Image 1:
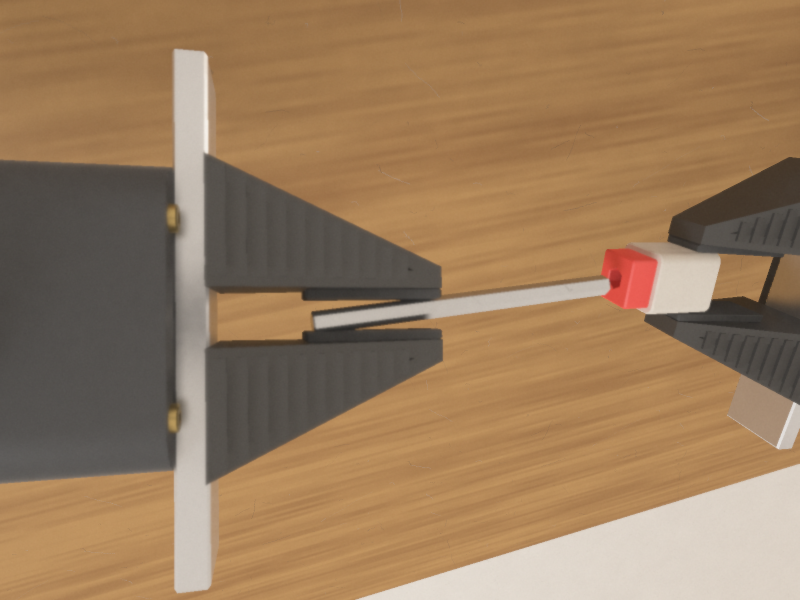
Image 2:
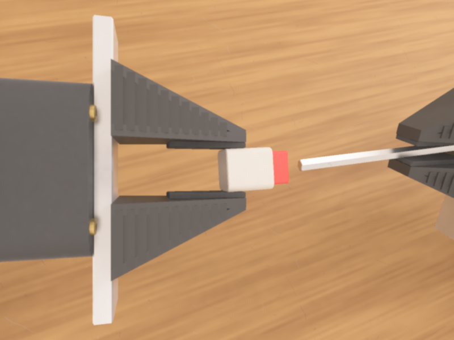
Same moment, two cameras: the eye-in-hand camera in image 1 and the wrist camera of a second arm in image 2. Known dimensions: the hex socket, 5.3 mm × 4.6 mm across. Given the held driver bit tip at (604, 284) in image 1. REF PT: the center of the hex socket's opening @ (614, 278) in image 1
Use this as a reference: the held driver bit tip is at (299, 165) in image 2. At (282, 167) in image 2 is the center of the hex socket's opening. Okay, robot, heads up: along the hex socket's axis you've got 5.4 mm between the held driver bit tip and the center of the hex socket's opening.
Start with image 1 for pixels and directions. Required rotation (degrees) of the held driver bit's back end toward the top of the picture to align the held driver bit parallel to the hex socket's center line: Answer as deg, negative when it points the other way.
+5

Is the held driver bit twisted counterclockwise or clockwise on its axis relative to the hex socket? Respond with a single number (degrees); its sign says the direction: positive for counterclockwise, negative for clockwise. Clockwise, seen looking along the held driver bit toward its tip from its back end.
+24

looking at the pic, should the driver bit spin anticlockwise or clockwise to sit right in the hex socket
clockwise

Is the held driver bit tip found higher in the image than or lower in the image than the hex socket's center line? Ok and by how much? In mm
lower, 1.5 mm

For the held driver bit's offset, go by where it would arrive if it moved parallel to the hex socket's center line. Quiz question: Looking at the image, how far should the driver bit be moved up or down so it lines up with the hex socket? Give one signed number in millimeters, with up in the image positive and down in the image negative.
+1.5 mm

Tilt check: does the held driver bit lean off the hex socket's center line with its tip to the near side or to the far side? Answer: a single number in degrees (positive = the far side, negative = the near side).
+3

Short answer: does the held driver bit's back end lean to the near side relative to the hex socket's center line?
yes

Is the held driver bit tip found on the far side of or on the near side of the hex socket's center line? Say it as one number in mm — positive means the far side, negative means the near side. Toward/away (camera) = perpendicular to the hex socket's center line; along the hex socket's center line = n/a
-3.7

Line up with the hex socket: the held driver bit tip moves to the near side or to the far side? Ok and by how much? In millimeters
far side, 3.7 mm
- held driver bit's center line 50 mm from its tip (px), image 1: (407, 310)
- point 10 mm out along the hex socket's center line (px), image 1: (578, 279)
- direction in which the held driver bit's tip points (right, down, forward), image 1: [0.94, -0.12, 0.31]
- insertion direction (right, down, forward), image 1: [0.96, -0.03, 0.27]
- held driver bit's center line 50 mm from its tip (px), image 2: (413, 150)
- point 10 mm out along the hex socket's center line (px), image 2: (305, 165)
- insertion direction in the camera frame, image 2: [-0.97, 0.06, -0.25]
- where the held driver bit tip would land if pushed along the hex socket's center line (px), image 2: (286, 166)
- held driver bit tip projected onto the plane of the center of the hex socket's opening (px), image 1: (624, 284)
